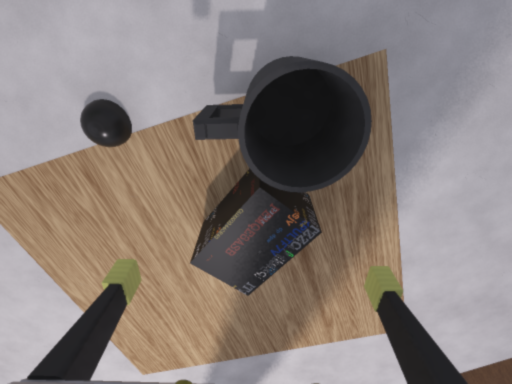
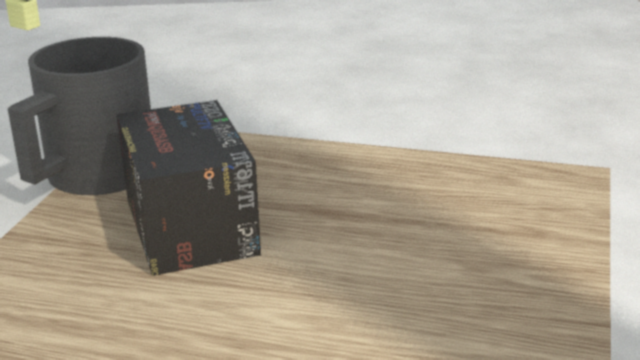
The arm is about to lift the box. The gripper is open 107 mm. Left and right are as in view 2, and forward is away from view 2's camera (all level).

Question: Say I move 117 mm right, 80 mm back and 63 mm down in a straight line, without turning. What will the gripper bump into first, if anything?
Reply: Nothing
